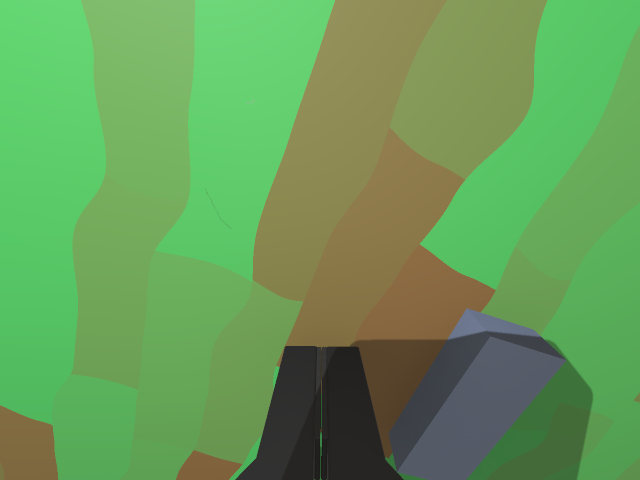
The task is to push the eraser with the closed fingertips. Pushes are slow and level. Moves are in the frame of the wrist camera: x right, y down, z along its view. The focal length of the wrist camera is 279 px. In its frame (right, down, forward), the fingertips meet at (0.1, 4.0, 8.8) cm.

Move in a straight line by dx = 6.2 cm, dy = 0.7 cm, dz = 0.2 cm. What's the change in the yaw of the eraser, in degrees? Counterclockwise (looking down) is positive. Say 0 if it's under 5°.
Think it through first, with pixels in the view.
The push goes from (321, 365) to (516, 385).
In the view, it goes mostly right.
The center of mass is at (463, 402).
The push's line passes above the center of mass.
Pushing right, above the center of mass, turns it clockwise.
Answer: -50
